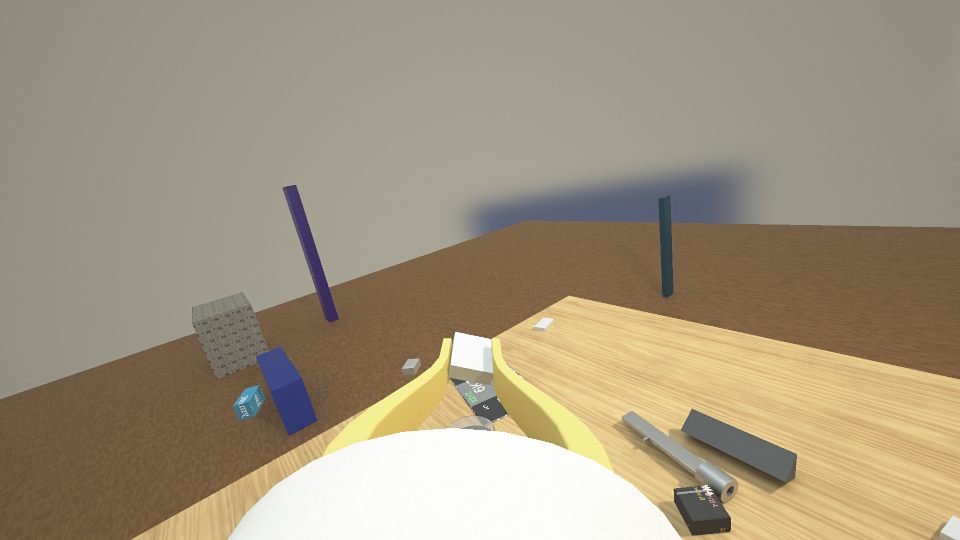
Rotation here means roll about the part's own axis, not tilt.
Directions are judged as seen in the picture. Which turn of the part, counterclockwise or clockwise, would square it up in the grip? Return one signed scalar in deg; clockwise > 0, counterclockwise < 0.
-13
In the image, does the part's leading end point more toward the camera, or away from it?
Away
